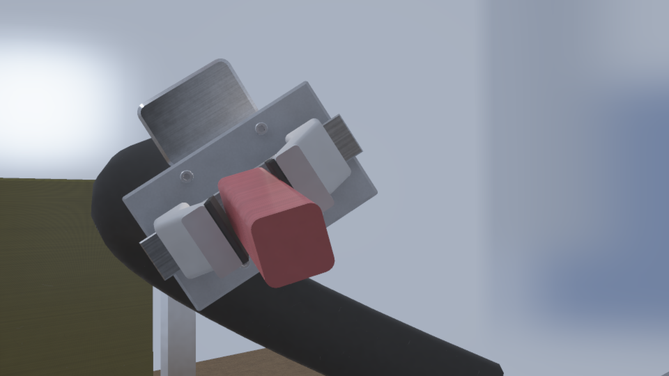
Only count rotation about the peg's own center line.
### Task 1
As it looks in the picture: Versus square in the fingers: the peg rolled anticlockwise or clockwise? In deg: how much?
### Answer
Clockwise, 17°
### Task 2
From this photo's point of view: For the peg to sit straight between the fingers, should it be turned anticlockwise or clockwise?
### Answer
Anticlockwise
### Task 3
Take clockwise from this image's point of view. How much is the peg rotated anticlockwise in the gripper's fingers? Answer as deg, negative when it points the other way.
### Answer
-17
